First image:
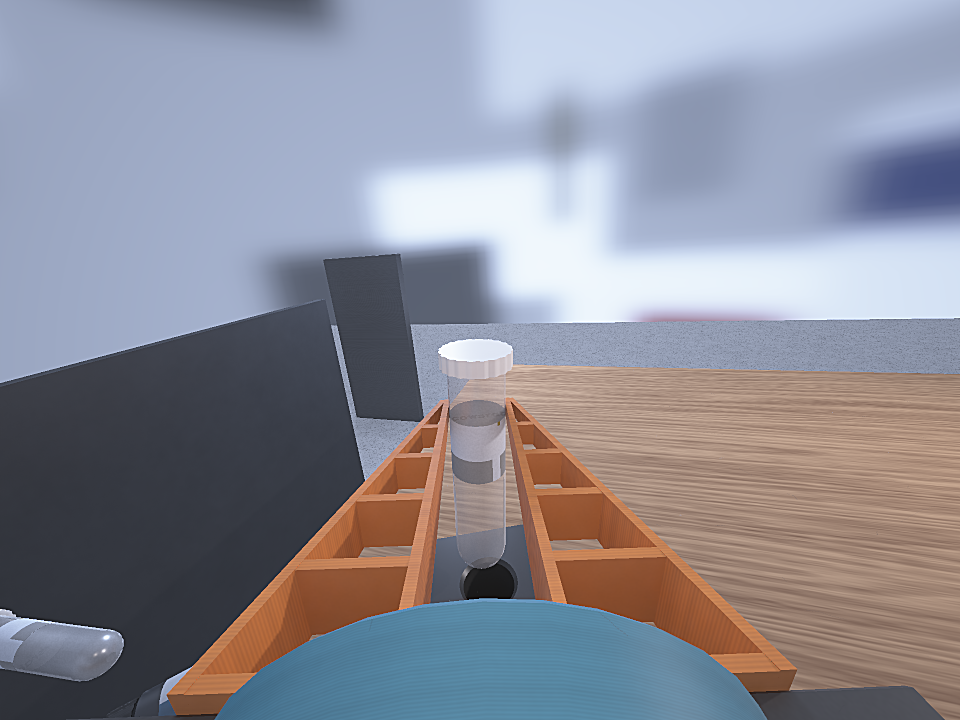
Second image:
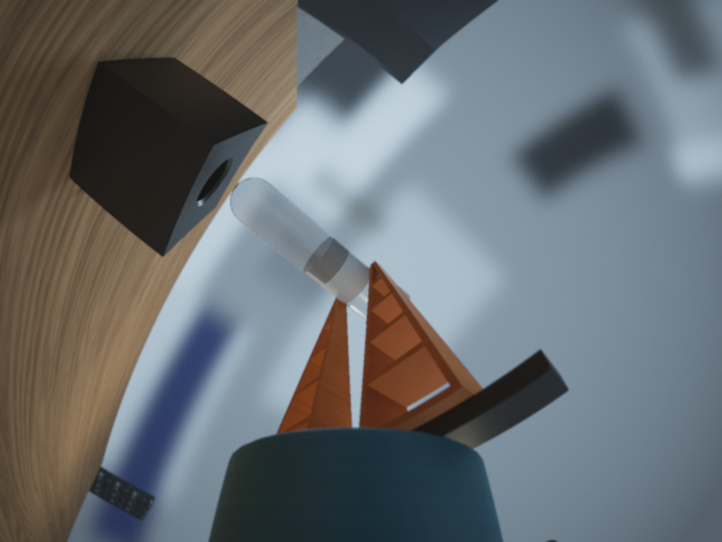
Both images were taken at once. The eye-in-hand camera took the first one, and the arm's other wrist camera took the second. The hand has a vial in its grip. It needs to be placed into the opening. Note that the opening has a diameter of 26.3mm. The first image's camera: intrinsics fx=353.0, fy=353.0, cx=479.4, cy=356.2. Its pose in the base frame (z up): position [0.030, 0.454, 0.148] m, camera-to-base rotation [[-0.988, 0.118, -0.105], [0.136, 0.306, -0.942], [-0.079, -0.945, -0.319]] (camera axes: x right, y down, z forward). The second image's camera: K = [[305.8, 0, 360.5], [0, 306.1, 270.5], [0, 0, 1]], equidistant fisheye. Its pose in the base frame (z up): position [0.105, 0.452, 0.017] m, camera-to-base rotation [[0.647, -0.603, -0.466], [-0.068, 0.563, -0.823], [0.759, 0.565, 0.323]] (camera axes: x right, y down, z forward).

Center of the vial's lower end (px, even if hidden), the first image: (481, 558)
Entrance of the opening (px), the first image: (488, 582)
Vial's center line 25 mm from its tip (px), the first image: (480, 520)
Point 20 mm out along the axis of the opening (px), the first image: (485, 552)
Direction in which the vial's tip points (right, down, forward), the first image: [0.02, 0.95, 0.32]
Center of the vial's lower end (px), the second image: (236, 186)
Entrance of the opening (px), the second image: (214, 182)
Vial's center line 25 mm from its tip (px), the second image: (272, 216)
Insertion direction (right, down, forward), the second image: [-0.76, -0.56, -0.32]
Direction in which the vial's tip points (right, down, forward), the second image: [-0.72, -0.60, -0.34]
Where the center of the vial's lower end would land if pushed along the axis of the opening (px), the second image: (221, 175)
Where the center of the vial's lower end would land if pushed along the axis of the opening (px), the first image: (483, 573)
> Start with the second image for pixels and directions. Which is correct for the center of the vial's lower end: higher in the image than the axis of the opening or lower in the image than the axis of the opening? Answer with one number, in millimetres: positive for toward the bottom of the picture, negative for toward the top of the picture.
-4.7
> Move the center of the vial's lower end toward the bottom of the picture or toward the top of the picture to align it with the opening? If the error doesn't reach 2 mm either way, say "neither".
Down
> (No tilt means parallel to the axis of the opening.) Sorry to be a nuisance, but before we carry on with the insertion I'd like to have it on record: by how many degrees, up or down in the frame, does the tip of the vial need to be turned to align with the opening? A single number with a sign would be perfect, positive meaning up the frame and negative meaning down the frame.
-3.0°
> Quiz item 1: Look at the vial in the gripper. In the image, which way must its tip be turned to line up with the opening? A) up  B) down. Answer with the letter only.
B
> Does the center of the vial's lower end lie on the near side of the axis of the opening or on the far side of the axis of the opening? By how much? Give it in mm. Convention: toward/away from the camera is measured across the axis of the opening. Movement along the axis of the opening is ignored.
Far side, 3.6 mm
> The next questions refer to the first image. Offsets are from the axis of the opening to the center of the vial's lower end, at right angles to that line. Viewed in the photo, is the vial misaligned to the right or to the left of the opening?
Left
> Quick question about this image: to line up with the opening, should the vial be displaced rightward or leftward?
It should be displaced rightward.
